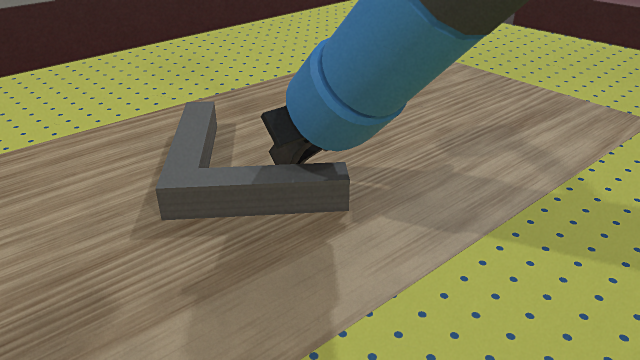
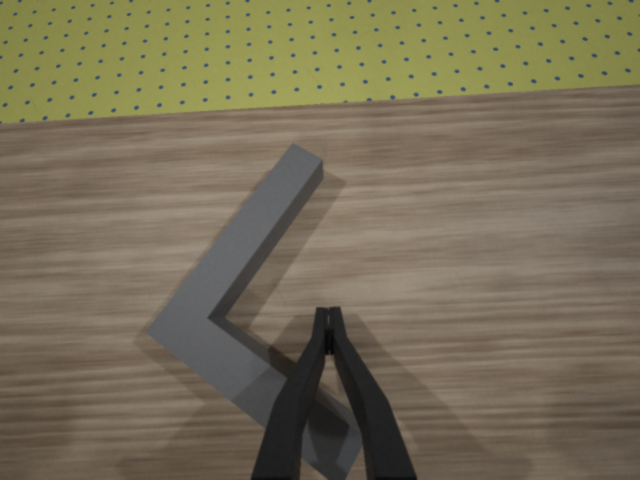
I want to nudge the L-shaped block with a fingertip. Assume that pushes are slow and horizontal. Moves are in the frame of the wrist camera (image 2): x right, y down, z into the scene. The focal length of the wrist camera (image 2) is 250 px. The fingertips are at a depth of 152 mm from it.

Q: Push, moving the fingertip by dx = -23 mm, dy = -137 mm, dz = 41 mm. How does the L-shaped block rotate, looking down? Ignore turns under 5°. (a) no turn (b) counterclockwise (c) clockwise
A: b

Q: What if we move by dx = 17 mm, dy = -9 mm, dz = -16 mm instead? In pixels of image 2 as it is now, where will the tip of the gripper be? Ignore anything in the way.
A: (360, 313)
